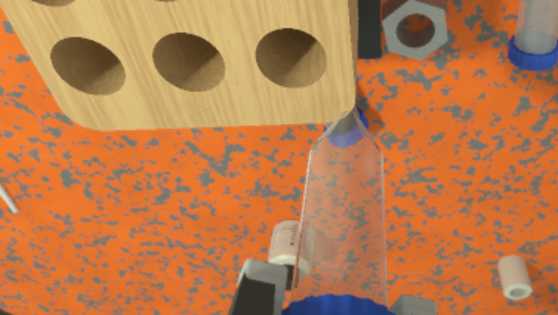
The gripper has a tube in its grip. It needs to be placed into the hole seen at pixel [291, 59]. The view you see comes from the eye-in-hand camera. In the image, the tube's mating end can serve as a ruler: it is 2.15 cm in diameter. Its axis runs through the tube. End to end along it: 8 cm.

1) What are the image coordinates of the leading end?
(348,117)
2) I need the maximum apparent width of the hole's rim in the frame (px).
72 px
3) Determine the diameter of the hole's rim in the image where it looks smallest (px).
59 px
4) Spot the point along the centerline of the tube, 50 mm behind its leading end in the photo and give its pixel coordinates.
(341,247)
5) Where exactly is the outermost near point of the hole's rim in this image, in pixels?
(293,28)
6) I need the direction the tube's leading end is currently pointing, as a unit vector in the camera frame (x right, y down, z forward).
[0.00, -0.66, 0.75]
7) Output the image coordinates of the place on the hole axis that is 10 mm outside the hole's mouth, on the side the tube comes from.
(287,78)
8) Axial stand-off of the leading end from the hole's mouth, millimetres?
9.1 mm
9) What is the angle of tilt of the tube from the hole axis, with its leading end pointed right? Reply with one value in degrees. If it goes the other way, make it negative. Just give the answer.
0
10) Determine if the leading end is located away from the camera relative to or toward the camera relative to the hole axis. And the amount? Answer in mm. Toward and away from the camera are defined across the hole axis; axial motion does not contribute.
Away, 12.6 mm
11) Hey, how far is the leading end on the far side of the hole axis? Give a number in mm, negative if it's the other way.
12.6
